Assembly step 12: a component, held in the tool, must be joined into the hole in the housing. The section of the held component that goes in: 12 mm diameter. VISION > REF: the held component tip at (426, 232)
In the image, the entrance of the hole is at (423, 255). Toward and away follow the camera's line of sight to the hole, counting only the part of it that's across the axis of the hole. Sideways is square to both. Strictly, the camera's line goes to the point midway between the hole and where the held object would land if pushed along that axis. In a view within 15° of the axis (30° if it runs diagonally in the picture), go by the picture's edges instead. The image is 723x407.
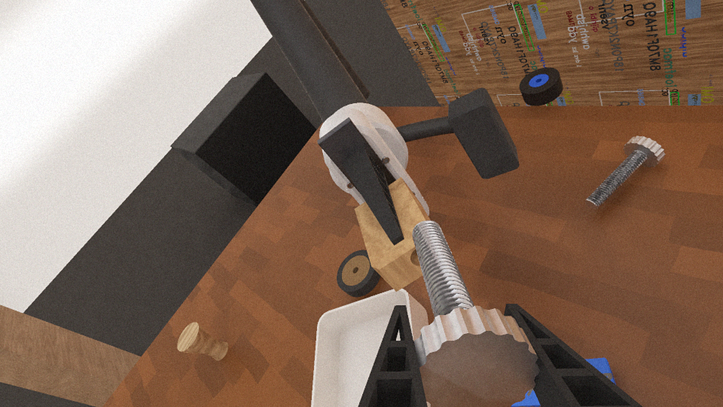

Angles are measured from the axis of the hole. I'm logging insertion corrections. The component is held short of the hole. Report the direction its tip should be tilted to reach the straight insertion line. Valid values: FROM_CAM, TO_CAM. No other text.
TO_CAM

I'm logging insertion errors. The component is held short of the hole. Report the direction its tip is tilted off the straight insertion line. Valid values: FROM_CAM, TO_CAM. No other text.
FROM_CAM

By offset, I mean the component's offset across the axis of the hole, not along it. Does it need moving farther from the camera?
Yes.

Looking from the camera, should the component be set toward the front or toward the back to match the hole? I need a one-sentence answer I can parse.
It should be set toward the back.

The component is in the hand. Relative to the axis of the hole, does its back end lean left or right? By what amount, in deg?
5 degrees left

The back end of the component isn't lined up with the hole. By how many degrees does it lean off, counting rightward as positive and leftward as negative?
-5°
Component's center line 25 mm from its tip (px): (439, 269)
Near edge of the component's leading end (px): (421, 221)
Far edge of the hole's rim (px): (427, 264)
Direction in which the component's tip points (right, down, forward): [-0.02, -0.42, 0.91]
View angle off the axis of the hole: 44 degrees
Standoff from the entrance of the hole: 24.7 mm
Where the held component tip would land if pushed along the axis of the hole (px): (409, 200)
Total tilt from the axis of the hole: 11 degrees
